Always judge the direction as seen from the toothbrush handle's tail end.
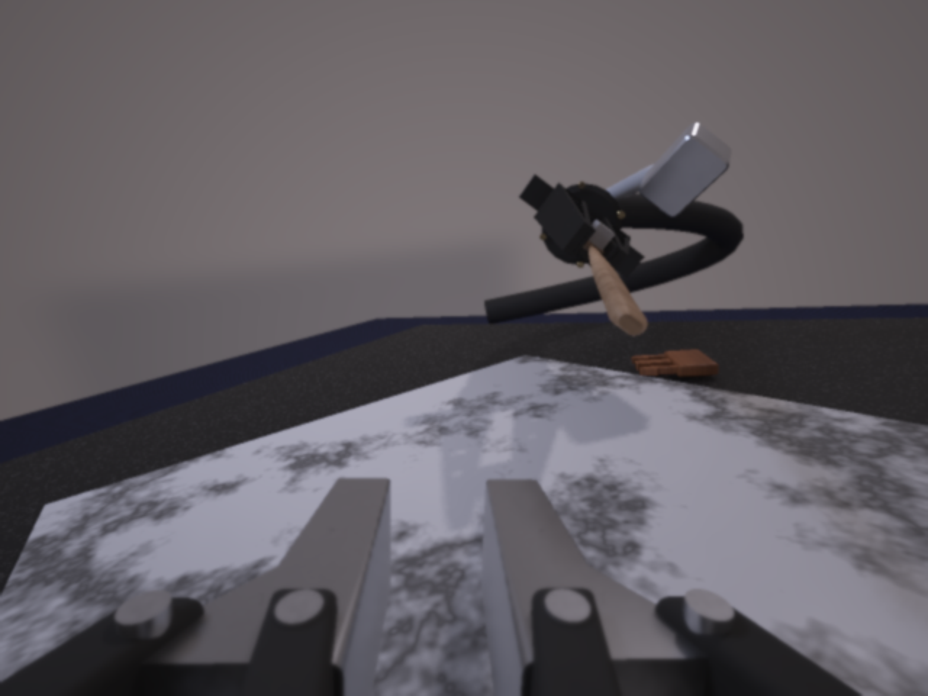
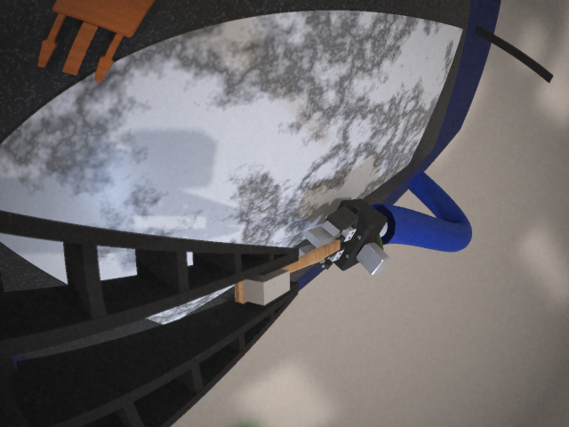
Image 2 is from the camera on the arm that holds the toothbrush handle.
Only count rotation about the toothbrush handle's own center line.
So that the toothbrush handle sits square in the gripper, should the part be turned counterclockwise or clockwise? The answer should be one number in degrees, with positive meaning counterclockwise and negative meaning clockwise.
0
